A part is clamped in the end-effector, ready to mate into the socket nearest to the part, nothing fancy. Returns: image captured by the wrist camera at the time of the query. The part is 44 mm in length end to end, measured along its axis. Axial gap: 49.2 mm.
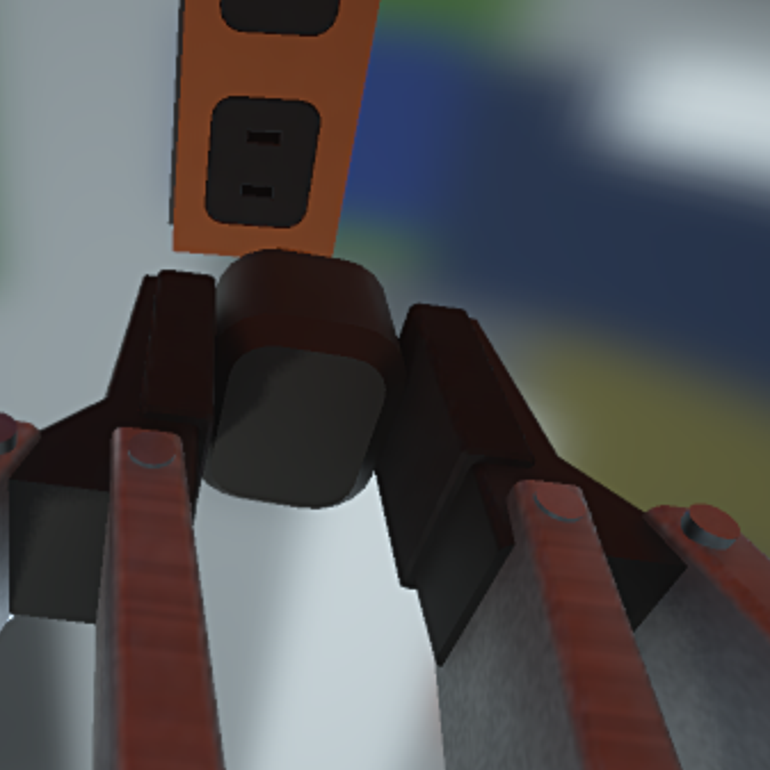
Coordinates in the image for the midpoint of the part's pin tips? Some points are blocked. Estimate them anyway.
[285, 284]

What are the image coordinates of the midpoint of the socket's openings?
[260, 165]

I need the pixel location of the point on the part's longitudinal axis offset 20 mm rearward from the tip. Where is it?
[288, 341]

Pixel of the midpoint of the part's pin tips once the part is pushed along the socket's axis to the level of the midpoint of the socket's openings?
[278, 182]

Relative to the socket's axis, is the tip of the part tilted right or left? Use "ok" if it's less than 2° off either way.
ok

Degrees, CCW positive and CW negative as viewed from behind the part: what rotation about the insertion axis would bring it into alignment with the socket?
4°

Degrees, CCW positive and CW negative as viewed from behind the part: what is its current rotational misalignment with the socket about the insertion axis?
-4°

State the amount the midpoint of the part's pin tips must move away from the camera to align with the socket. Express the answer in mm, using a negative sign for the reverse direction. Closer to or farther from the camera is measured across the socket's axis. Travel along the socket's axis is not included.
-5

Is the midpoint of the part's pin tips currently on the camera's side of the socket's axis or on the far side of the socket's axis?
far side

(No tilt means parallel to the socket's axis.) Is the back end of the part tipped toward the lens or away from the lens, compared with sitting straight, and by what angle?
Toward the lens, 2°

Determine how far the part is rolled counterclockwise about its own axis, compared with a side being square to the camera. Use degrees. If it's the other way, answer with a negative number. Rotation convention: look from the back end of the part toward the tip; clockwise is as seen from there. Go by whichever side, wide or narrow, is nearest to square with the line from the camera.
-15
